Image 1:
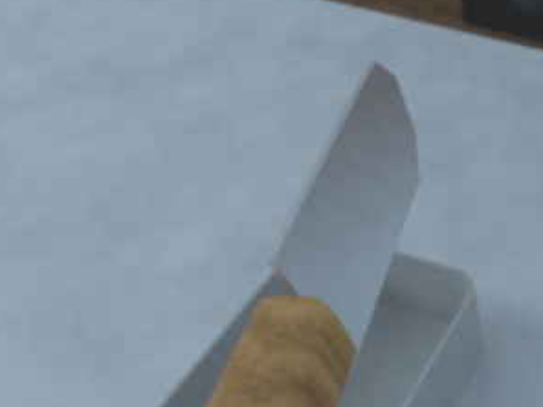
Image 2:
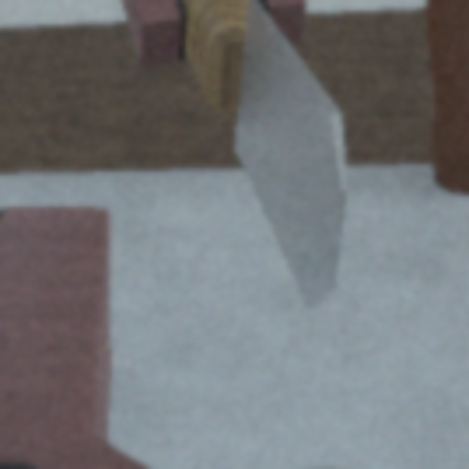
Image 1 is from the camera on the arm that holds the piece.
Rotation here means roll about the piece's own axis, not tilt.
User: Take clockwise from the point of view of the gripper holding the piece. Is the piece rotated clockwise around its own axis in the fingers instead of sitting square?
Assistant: No
